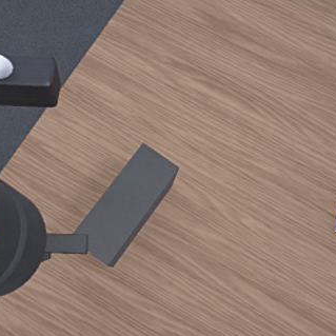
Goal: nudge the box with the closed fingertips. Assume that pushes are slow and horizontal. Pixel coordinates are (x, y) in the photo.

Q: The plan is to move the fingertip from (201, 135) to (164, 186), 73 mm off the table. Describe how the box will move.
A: It slides, and turns clockwise by about 10° (seen from above).
